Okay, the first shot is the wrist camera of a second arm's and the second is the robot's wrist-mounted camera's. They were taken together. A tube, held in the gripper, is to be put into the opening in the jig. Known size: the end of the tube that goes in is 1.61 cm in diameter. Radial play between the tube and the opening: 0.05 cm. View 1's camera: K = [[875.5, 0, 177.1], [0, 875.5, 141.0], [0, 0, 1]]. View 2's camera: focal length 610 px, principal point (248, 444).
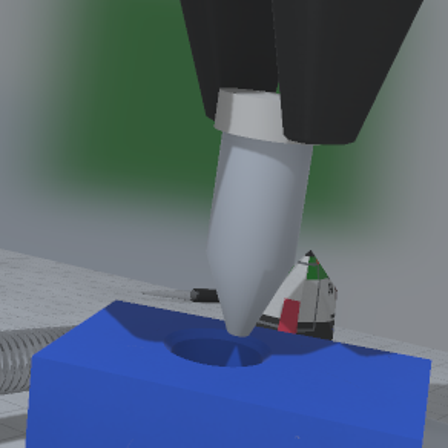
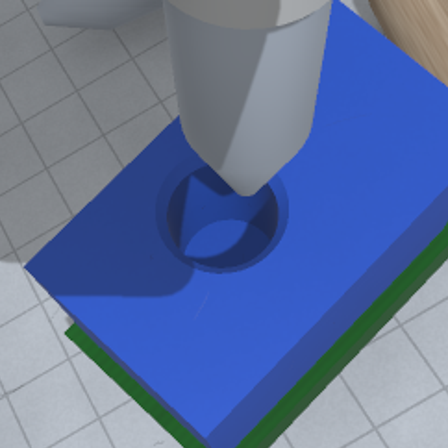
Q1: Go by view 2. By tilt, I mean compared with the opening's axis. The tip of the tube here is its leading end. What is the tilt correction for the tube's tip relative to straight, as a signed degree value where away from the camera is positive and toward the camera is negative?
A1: +2°
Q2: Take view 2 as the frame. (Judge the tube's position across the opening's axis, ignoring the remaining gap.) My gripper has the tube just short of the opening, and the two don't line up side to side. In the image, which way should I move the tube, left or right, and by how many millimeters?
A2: Left, 4 mm
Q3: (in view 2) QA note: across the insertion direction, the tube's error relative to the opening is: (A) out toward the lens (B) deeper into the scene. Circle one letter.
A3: B
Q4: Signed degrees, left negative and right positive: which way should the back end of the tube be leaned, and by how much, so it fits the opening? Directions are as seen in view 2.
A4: -2°
